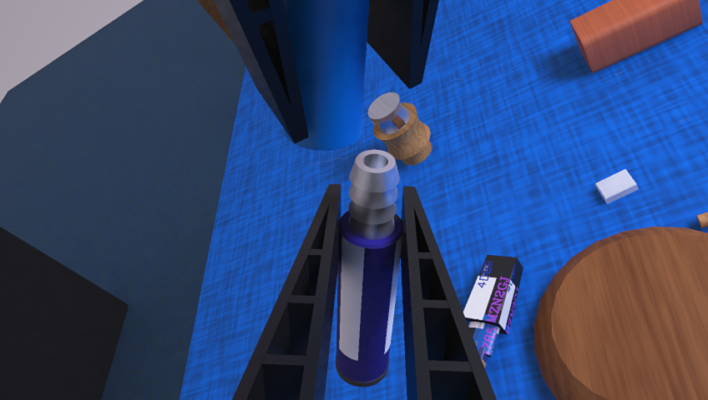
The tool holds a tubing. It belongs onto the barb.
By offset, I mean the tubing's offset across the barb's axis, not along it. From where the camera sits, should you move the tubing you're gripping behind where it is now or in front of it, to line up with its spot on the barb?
Behind

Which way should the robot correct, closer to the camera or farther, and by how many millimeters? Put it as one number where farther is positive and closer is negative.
+5.0 mm

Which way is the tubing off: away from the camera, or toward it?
toward

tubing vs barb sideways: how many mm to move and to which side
11.2 mm, right

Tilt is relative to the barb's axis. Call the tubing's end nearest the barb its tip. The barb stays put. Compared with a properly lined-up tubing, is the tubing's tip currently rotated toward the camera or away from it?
The tip is rotated 3.6° toward the camera.

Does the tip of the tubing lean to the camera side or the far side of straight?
It leans to the camera side, by 3.6°.
